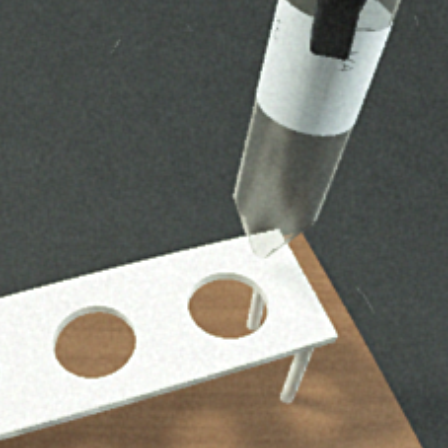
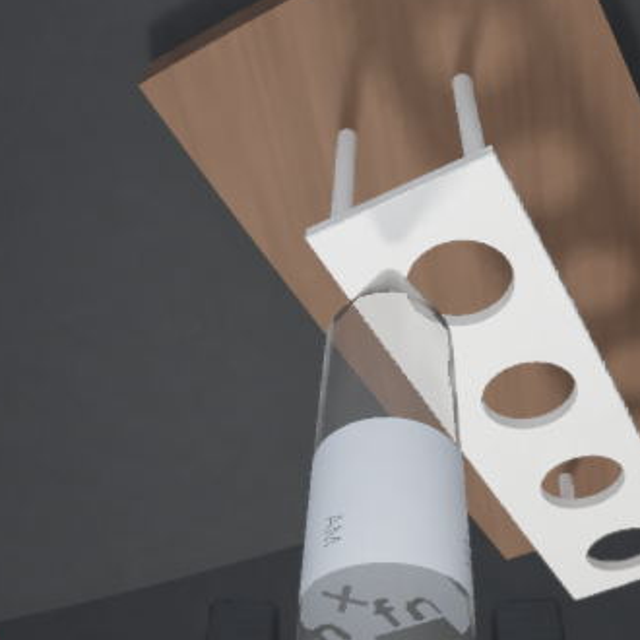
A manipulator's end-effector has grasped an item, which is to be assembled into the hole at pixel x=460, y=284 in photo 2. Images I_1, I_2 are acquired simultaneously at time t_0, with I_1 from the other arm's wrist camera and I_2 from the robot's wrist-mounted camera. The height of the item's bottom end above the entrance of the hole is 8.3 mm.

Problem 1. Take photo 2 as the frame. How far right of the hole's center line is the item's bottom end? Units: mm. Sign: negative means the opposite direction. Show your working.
Leading end at (390, 280), hole at (460, 284)
Gap along the axis ≈ 8.3 mm
Pushed straight in, it lands at (389, 257)
Its miss has a component of 68.8 px left
Scale that way ≈ 4.43 px/mm
Offset = 68.8 / 4.43 = 15.5 mm
Final answer: -15.5
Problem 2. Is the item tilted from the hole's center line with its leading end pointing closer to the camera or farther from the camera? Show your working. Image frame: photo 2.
If it were straight, the item would be seen about 38° from end-on
It's seen about 34° from end-on
Its back end leans 38 - 34 = 4° closer to the camera, so its leading end points farther from the camera
Final answer: farther
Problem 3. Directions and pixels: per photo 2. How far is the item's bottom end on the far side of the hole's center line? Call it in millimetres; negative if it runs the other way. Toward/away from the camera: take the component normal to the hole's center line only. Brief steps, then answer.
Photo 2: leading end at (390, 280), hole at (460, 284)
Photo 1: leading end at (261, 251), hole at (228, 304)
Let g be the gap along the axis, d the offset away from photo 2's camera, and s the offset to the right in photo 2
s ≈ -15.6 mm
In photo 2 it looks -2.6 mm out along the axis: 0.62 g + 0.78 d + 0.05 s = -2.6
In photo 1 it looks 8.0 mm across the axis (right is positive): -1.0 d + 0.06 s = 8.0
Solving: g = 8.3 mm, d = -8.9 mm
Final answer: -8.9
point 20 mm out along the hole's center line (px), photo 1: (234, 263)
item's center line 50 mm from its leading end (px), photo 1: (300, 124)
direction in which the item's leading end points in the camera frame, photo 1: [-0.17, 0.55, 0.82]
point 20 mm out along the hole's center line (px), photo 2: (467, 343)
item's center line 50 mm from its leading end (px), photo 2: (388, 445)
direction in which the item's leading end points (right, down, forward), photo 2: [0.00, -0.52, 0.85]
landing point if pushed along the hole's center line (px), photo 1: (258, 267)
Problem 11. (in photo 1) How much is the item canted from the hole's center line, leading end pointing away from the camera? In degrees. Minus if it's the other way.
-1
